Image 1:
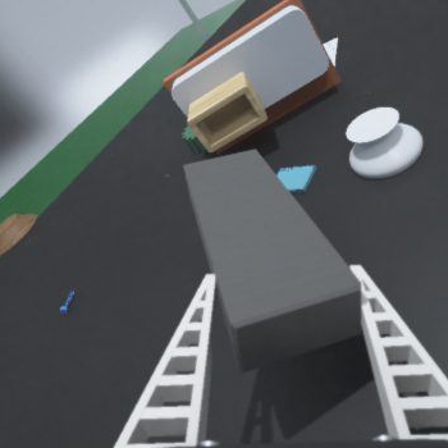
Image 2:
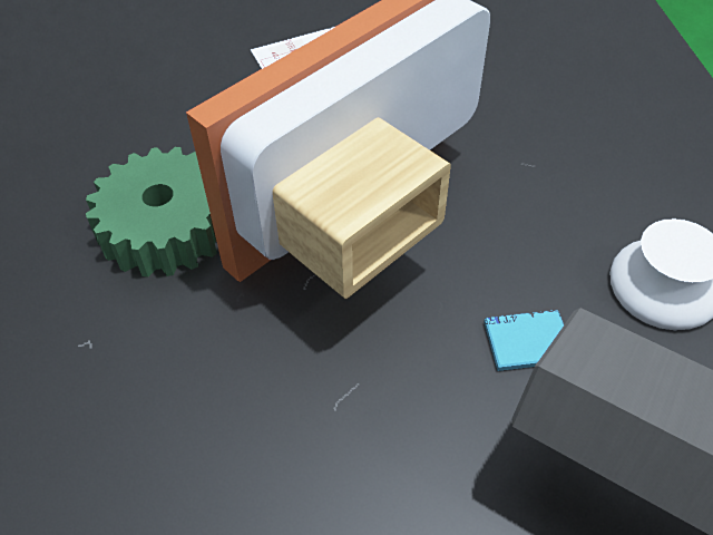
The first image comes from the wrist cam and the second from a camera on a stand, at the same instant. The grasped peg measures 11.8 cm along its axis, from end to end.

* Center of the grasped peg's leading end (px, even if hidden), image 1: (222, 172)
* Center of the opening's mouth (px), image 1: (227, 120)
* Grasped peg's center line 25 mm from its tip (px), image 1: (232, 192)
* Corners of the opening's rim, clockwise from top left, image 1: (194, 124), (244, 93), (260, 117), (211, 146)
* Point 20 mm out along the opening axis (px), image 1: (228, 133)
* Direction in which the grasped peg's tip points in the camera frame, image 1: [-0.26, -0.38, 0.89]
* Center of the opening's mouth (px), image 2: (397, 231)
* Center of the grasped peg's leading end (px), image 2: (544, 362)
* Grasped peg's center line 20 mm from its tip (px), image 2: (610, 395)
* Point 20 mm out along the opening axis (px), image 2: (442, 264)
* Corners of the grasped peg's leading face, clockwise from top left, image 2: (574, 310), (552, 358), (511, 419), (534, 365)
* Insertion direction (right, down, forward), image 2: [-0.70, -0.55, 0.46]
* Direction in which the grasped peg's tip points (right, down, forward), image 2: [-0.83, -0.42, 0.36]
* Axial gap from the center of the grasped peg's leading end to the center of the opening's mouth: 65 mm
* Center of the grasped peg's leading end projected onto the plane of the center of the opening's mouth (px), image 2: (384, 241)
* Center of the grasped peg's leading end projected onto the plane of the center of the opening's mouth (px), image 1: (219, 125)
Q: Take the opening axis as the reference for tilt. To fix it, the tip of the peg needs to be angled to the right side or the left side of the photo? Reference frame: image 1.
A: It needs to be angled to the right side.
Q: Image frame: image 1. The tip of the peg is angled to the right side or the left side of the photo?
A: It is angled to the left side.
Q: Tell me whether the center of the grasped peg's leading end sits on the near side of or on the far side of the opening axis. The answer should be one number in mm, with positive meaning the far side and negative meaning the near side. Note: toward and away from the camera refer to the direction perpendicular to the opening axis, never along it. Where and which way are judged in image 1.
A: 3
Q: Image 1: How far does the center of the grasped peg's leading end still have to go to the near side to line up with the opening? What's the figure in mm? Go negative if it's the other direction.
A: 3
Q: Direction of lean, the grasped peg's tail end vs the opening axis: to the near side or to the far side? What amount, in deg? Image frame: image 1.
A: 6 degrees to the near side
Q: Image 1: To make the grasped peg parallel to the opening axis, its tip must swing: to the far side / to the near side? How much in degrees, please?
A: 6 degrees to the near side
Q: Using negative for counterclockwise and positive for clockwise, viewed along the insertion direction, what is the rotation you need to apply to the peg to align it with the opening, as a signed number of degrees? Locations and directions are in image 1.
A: -26°
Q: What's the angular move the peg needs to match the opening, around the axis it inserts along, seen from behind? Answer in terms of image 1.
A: 26 degrees counterclockwise
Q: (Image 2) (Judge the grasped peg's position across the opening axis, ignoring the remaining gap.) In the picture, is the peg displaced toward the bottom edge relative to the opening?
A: Yes
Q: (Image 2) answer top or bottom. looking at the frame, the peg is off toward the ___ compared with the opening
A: bottom
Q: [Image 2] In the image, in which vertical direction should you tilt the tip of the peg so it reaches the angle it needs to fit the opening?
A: Up
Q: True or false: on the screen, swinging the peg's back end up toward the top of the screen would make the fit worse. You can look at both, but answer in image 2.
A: True
